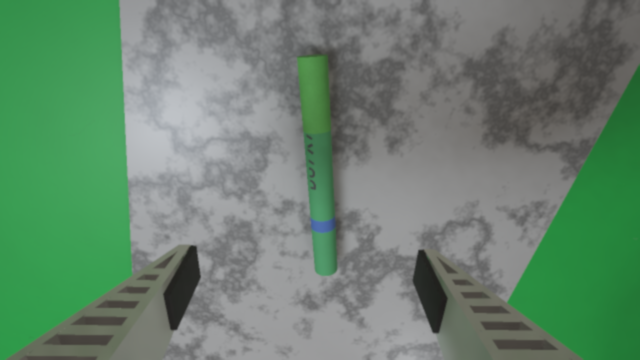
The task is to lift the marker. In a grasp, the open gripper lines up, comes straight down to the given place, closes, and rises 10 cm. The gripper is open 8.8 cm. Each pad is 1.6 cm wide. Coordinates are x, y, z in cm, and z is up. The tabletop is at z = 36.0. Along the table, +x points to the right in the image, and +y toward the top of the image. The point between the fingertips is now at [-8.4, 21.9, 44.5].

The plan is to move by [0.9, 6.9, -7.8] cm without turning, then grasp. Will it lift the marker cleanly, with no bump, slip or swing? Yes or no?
Yes

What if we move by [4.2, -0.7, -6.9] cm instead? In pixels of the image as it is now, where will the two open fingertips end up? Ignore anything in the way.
[307, 197] and [451, 201]

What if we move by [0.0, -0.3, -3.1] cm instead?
[220, 226] and [396, 230]

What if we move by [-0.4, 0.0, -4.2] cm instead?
[216, 209] and [385, 213]
